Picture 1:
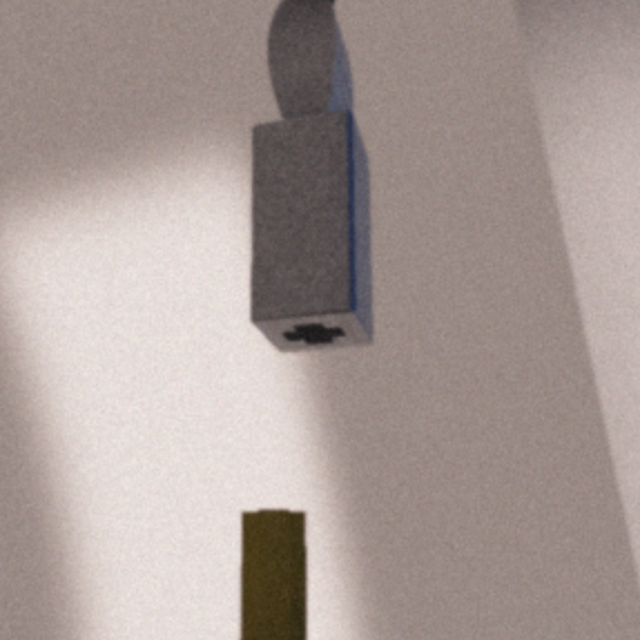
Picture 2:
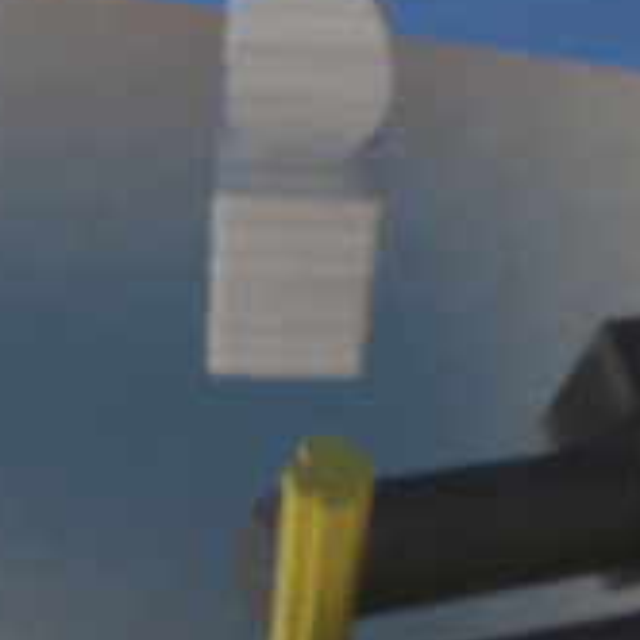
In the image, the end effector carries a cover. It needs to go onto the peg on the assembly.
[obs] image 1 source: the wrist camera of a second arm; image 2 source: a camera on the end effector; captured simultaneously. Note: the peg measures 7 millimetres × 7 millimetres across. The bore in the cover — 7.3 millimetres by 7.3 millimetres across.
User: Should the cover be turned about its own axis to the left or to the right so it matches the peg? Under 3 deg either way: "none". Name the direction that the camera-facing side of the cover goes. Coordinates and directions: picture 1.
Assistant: right
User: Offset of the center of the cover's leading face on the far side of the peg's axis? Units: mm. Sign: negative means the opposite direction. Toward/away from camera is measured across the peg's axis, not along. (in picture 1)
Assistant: +3.6
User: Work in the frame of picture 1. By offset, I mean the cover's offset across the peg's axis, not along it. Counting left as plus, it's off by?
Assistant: -4.5 mm
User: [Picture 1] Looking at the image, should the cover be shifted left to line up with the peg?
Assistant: Yes
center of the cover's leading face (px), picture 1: [313, 334]
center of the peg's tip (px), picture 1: [274, 512]
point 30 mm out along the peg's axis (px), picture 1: [275, 254]
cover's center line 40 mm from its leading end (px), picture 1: [312, 41]
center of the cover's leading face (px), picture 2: [286, 308]
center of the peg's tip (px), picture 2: [329, 472]
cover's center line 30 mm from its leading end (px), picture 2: [304, 88]
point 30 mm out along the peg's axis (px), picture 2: [349, 290]
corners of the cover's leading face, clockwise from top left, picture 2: [214, 242], [359, 245], [362, 378], [208, 375]
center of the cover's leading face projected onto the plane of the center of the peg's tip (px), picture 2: [277, 436]
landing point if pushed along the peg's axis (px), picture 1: [315, 516]
